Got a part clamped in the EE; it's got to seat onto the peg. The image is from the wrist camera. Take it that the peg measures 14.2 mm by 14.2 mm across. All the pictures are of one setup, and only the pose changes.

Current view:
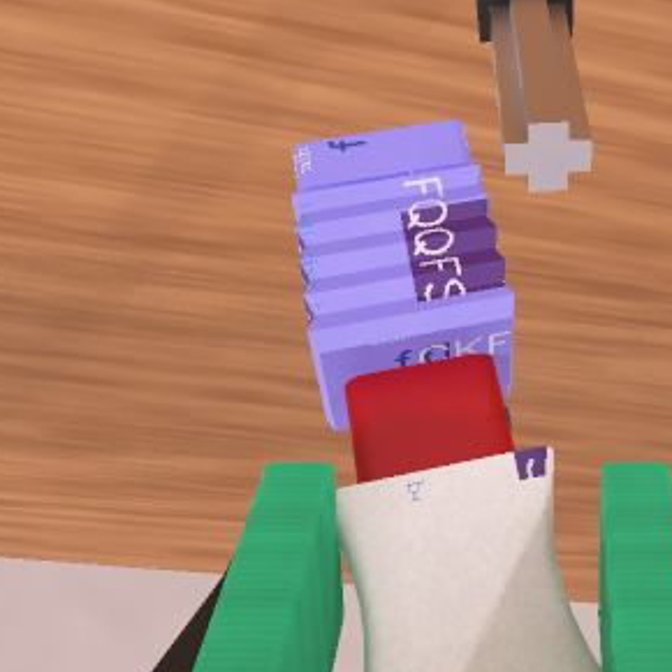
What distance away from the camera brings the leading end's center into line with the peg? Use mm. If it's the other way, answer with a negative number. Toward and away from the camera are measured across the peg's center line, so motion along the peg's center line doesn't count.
+10
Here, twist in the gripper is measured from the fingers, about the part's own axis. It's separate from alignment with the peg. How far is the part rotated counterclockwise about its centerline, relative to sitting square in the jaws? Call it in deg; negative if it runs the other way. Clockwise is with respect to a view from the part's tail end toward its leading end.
-2.0
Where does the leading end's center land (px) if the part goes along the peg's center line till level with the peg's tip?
(385, 120)

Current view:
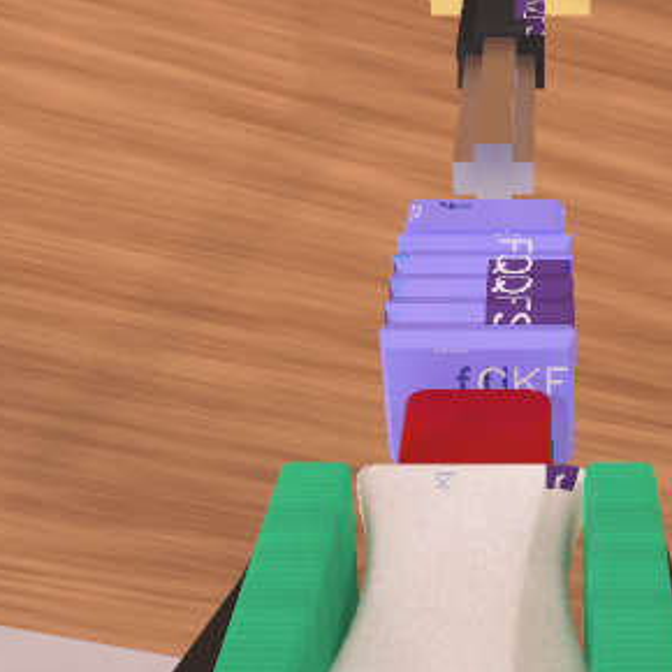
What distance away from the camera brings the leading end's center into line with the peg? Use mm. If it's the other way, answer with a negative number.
0
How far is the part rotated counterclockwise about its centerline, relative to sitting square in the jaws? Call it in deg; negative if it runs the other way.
0.0
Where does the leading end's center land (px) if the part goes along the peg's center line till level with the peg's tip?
(493, 178)

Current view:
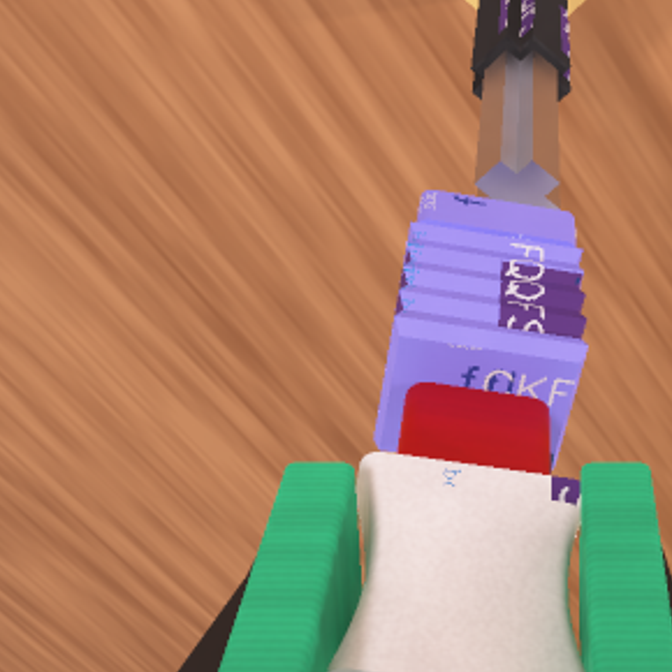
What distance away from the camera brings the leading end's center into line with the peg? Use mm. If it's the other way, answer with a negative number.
0
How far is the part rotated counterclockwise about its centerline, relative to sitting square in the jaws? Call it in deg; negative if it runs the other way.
-11.1
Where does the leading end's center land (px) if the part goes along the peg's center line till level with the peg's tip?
(491, 194)

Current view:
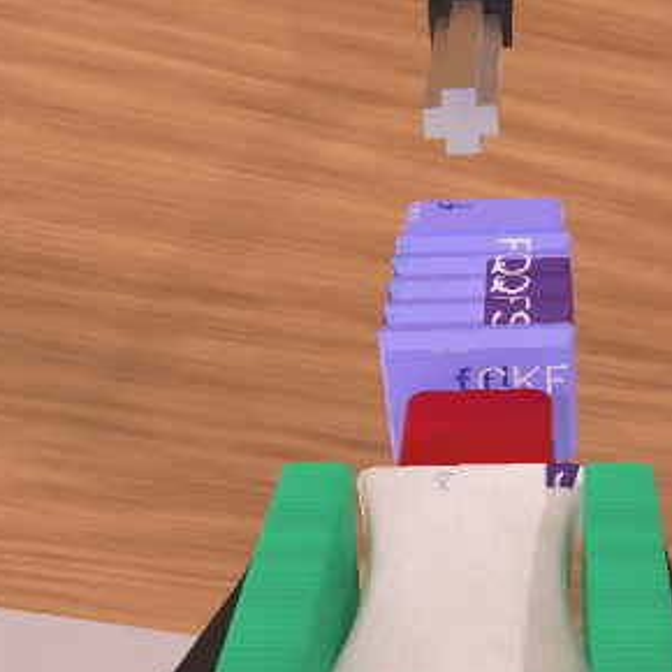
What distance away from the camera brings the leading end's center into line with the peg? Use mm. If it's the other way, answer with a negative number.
+1
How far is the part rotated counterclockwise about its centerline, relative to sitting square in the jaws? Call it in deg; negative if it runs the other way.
+1.8
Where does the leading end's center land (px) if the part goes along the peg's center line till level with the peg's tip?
(495, 121)

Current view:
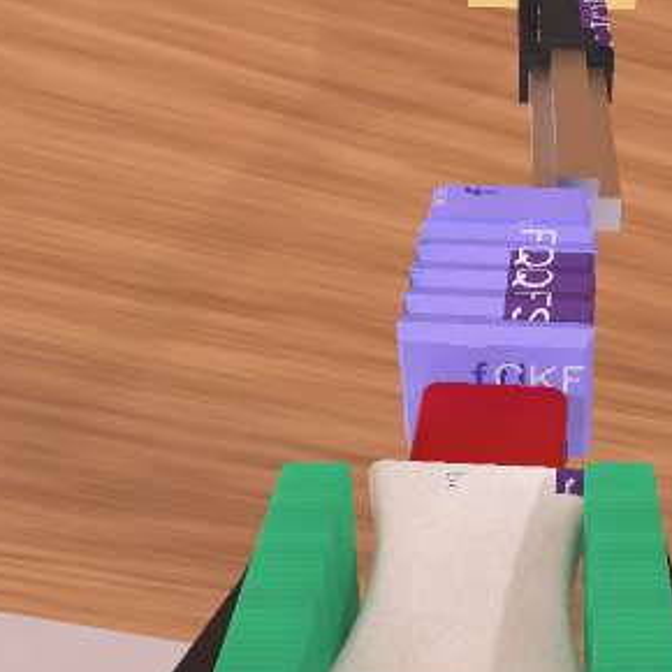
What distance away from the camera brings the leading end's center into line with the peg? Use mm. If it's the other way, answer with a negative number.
+1
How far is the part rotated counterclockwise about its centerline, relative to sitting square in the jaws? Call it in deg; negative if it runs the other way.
0.0
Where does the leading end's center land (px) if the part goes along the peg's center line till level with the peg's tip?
(513, 211)

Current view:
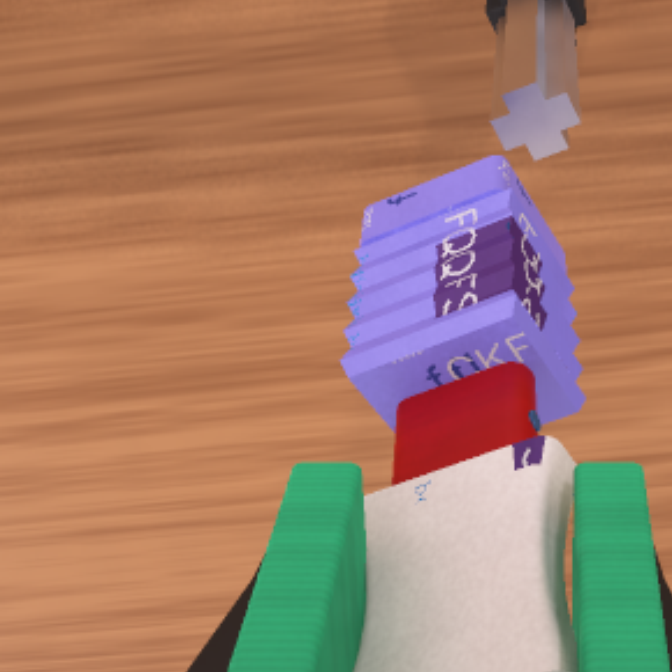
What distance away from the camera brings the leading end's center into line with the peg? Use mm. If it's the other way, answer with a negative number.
-5
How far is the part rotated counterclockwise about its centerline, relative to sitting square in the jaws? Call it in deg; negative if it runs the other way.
+25.1
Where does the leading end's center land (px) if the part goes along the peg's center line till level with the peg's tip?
(475, 144)

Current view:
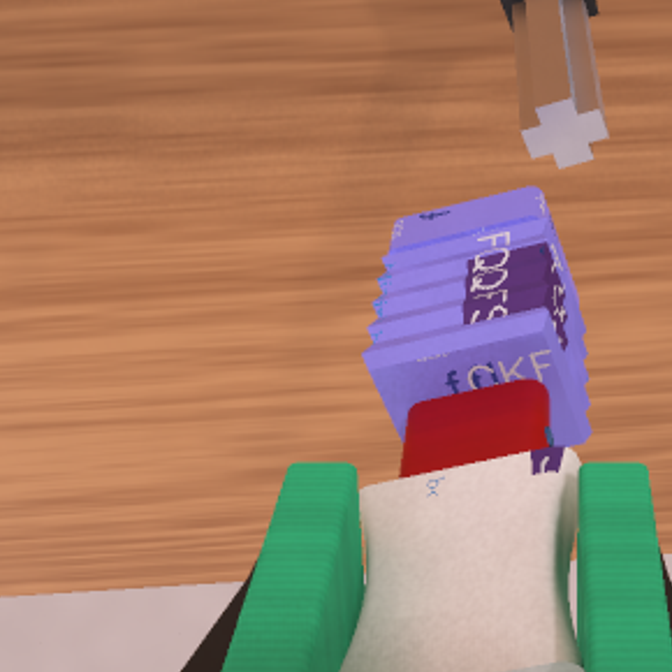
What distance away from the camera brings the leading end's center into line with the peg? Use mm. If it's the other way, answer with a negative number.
-3
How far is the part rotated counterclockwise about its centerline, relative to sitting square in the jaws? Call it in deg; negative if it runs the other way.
+16.2
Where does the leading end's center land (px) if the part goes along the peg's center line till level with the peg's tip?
(484, 152)

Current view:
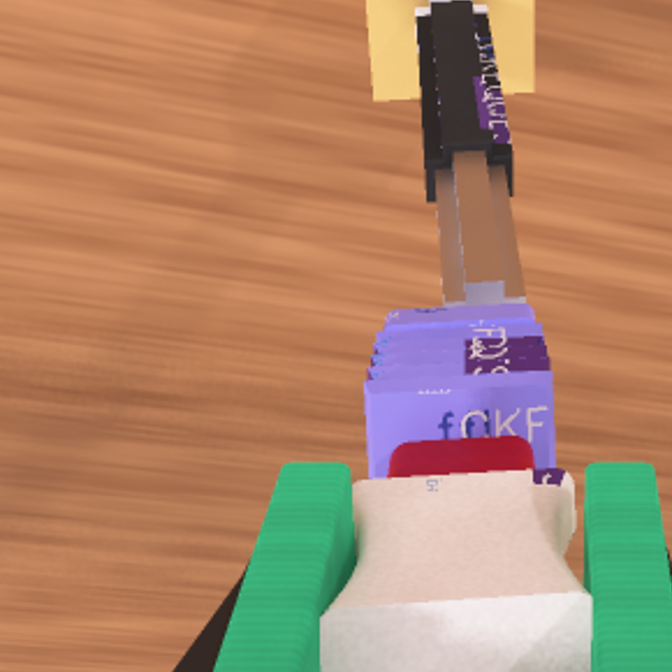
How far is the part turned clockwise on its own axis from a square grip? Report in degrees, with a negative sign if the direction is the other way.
-2.0
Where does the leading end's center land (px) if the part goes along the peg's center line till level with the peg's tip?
(457, 316)
